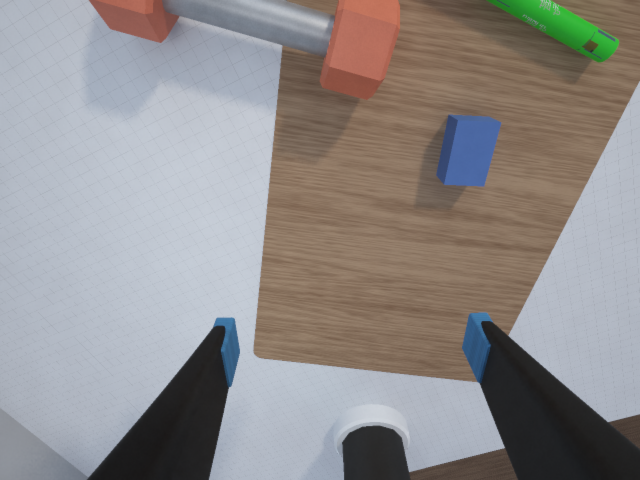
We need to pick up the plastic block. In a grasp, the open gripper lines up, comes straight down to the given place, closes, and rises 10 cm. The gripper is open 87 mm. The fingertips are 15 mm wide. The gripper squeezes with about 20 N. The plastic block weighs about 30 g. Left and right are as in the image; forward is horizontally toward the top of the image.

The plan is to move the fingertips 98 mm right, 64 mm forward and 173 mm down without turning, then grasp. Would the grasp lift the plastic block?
No
